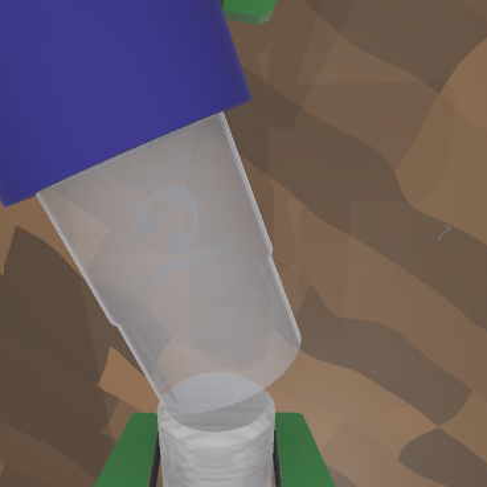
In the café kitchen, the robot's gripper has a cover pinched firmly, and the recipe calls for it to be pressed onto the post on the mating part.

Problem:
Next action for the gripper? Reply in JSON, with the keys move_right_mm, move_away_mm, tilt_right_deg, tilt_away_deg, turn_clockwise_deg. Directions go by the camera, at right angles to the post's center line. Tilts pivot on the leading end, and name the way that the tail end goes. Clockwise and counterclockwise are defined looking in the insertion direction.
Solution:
{"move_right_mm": -2.2, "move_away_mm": 4.0, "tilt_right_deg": 22, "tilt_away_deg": 1, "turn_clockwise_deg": 0}
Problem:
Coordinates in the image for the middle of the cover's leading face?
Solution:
[227, 360]
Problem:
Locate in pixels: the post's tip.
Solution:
[216, 399]
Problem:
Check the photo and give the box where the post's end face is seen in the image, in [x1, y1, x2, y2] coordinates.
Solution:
[165, 372, 266, 431]
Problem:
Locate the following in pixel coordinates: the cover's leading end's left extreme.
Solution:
[158, 384]
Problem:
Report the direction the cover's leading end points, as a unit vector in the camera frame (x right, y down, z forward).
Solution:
[0.37, 0.84, 0.40]
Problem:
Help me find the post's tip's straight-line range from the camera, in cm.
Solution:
8.7 cm
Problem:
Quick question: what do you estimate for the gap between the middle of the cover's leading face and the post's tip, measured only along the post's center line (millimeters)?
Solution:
11.4
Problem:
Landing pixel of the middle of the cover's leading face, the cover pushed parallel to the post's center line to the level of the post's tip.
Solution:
[227, 410]
